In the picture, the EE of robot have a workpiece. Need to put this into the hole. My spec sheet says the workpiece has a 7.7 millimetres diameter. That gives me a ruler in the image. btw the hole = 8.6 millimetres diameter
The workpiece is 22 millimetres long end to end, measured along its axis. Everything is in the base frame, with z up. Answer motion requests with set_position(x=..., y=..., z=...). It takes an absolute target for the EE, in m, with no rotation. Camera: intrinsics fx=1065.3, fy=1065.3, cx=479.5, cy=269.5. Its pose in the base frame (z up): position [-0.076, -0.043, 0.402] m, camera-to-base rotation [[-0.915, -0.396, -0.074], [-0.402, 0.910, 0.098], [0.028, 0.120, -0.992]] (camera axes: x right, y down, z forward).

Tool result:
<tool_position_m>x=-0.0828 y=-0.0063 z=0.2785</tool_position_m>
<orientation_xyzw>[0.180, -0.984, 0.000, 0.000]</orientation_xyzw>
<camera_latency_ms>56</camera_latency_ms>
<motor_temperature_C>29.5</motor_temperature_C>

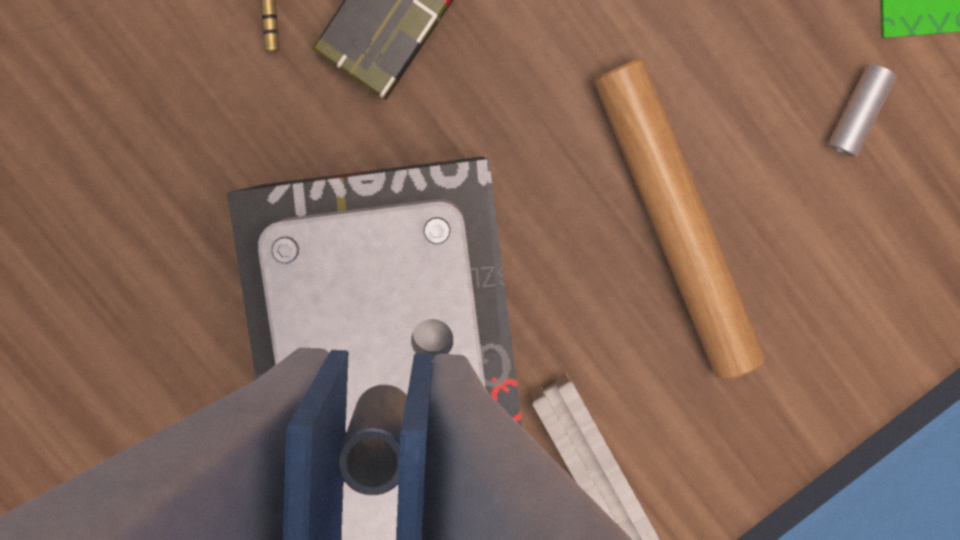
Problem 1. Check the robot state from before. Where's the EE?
x=-0.0828 y=-0.0063 z=0.2785
